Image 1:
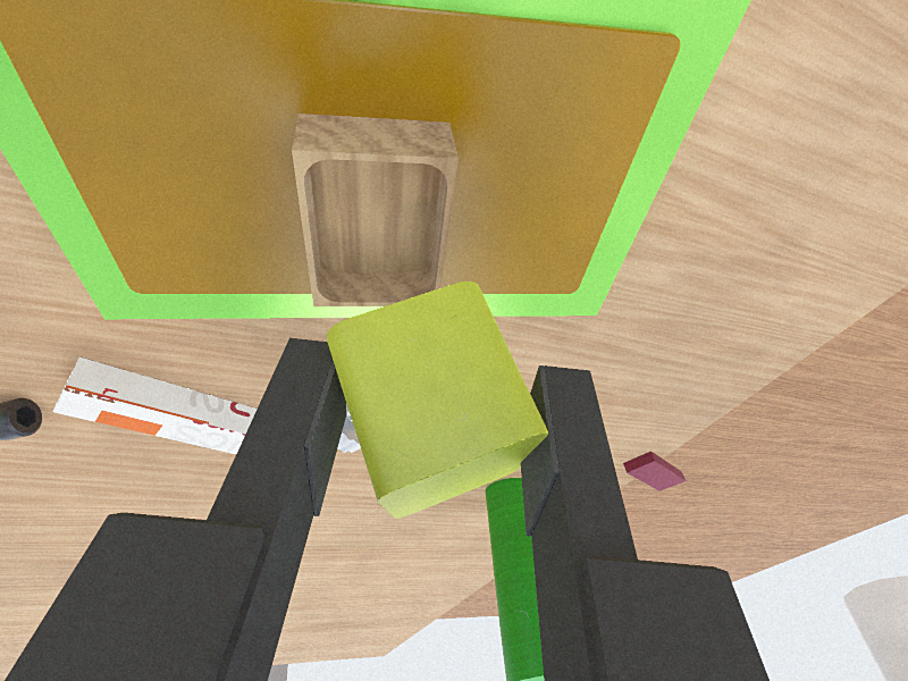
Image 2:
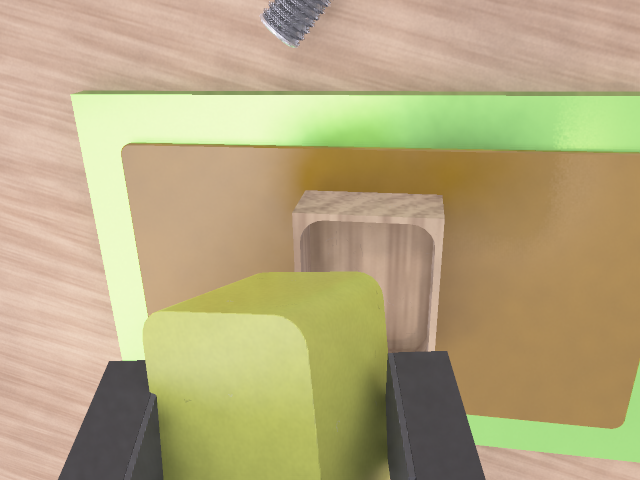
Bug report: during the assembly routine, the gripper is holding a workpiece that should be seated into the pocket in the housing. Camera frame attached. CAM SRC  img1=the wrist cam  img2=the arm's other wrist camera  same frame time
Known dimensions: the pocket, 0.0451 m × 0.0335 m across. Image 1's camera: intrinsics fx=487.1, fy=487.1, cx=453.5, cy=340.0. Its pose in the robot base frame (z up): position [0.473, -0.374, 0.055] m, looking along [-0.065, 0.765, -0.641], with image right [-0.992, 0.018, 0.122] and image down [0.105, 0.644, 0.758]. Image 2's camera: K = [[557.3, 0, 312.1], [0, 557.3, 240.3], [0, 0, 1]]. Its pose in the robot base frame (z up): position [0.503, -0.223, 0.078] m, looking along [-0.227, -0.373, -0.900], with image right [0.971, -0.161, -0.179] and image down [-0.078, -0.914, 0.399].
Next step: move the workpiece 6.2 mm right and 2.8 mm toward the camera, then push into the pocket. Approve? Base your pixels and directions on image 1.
No. That move goes the wrong way. Tilt the workpiece's rear end 15.4° left and 14.8° toward the camera, pivoting on its leading end. Turn it 9.4° clockwise, as seen from its rear end. Move the workpiece 6.2 mm left and 2.8 mm toward the camera. Then slide it straight in.
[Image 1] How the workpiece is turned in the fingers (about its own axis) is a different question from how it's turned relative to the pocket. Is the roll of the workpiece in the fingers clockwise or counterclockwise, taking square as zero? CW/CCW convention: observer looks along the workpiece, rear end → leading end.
counterclockwise
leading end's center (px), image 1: x=409, y=346
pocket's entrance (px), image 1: x=377, y=241
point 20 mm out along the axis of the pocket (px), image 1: x=379, y=294
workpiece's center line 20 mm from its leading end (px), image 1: x=441, y=429
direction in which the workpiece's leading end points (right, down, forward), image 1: [-0.36, -0.85, 0.38]
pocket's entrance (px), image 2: x=365, y=302
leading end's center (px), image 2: x=318, y=373
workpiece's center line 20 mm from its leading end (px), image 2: x=268, y=414
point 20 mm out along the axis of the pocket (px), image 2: x=357, y=346
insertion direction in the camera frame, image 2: [0.18, -0.40, 0.90]
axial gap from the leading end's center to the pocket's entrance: 34.1 mm
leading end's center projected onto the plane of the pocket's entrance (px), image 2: x=340, y=293
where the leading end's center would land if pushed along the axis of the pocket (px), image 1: x=401, y=249
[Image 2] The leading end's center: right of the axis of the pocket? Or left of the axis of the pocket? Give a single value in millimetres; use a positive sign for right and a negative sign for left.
-6.7
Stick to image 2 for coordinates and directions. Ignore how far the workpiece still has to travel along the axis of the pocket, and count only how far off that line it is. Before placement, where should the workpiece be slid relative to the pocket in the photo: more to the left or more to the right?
It should be slid more to the right.
